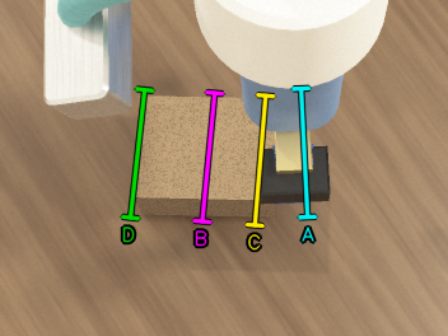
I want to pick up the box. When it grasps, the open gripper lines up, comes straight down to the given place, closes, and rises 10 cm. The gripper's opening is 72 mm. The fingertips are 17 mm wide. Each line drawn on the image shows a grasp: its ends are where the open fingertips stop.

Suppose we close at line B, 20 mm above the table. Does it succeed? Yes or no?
Yes
